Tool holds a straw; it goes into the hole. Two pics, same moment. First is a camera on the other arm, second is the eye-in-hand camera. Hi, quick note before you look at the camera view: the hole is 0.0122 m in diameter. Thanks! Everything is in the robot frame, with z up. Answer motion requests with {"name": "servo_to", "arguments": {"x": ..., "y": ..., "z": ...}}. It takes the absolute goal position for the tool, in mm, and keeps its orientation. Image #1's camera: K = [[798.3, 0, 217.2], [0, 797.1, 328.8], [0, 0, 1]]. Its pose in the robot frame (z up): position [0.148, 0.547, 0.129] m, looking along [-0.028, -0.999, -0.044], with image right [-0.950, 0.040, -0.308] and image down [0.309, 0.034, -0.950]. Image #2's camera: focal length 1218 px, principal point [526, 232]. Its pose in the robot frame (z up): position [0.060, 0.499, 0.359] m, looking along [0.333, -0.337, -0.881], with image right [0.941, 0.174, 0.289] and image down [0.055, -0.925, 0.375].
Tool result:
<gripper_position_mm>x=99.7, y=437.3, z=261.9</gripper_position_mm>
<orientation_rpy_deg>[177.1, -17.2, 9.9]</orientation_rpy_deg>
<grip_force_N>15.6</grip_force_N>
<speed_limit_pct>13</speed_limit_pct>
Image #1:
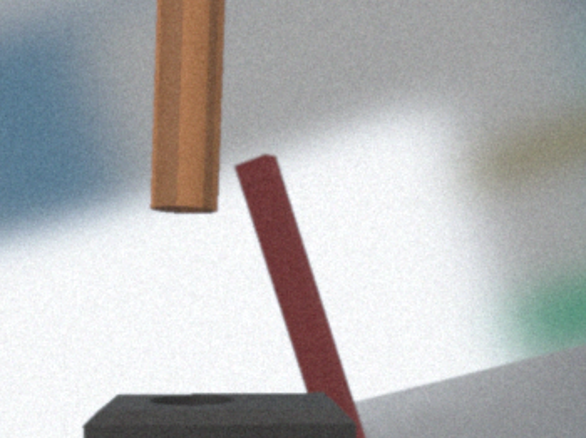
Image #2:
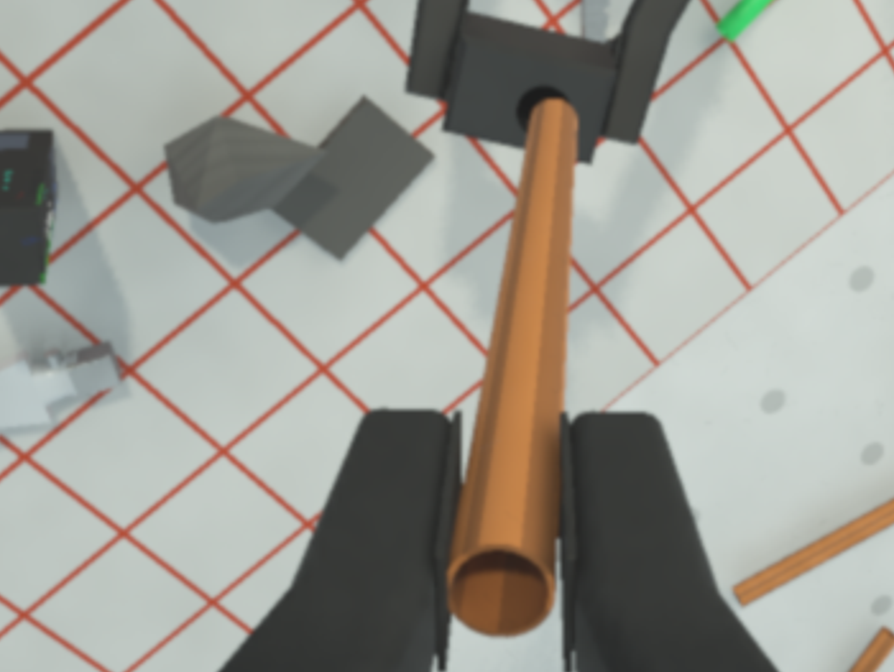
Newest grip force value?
15.6 N
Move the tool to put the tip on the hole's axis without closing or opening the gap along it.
{"name": "servo_to", "arguments": {"x": 98.8, "y": 432.2, "z": 261.6}}
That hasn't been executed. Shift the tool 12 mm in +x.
{"name": "servo_to", "arguments": {"x": 111.7, "y": 437.3, "z": 261.9}}
